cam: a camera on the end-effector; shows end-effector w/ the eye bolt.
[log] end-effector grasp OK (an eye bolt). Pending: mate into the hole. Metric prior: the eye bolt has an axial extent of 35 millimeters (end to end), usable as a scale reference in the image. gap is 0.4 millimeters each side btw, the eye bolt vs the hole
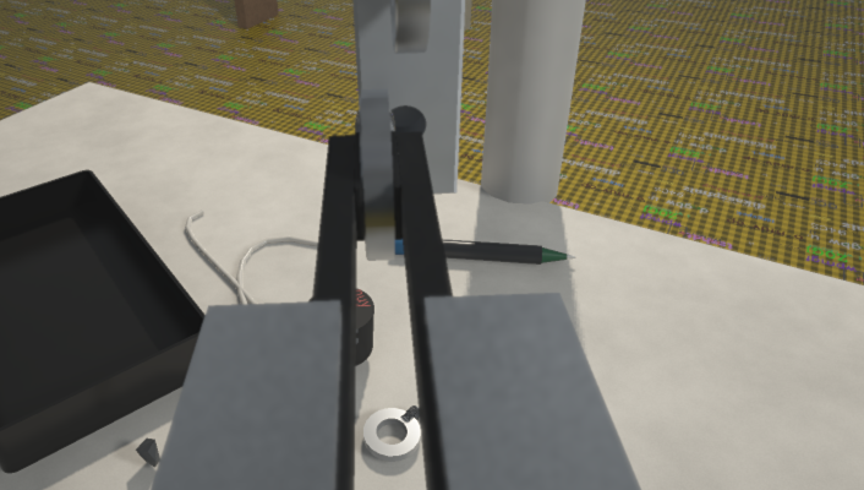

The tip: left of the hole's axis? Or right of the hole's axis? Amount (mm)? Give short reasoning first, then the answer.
Tip at [374, 119], hole at [404, 125]
Gap along the axis ≈ 0.1 mm
Pushed straight in, it lands at [374, 119]
Its miss has a component of 29.2 px left
Scale that way ≈ 4.98 px/mm
Offset = 29.2 / 4.98 = 5.9 mm
=> left, 5.9 mm

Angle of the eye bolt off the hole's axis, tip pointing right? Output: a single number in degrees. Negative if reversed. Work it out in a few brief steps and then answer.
Tip at [374, 119]
30 mm back along its center line: [378, 207]
If it were straight, that would be at [378, 207]
The difference has a component of 0.0 px left
At about 6.14 px/mm, that's 0.0 / 6.14 = 0.0 mm
Its tail end leans asin(0.0 / 30) = 0° that way
=> 0

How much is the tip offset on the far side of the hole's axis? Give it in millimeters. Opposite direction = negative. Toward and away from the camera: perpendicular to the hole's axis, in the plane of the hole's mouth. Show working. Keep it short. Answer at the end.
Tip at [374, 119], hole at [404, 125]
Gap along the axis ≈ 0.1 mm
Pushed straight in, it lands at [374, 119]
Its miss has a component of 8.6 px closer to the camera
Scale that way ≈ 4.4 px/mm
Offset = 8.6 / 4.4 = 2.0 mm
=> -2.0
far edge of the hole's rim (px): [405, 144]
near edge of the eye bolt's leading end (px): [372, 102]
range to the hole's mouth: 13.2 cm
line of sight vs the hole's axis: 29°
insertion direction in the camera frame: [0.00, -0.58, 0.81]
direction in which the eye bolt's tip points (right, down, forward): [0.00, -0.58, 0.81]
